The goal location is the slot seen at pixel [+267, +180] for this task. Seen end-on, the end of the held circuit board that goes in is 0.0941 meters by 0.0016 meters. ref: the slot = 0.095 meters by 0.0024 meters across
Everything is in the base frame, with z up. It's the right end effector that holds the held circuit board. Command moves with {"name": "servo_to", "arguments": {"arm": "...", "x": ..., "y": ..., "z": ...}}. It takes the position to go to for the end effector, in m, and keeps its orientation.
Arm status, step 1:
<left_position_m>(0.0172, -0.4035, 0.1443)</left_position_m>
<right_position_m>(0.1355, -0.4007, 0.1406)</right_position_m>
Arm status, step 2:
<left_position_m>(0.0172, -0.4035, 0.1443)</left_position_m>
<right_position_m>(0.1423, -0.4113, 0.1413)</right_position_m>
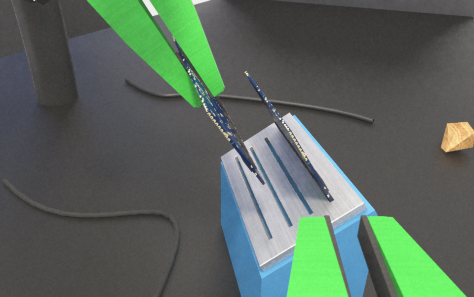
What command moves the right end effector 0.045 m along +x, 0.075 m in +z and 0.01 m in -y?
{"name": "servo_to", "arguments": {"arm": "right", "x": 0.1873, "y": -0.4213, "z": 0.2163}}
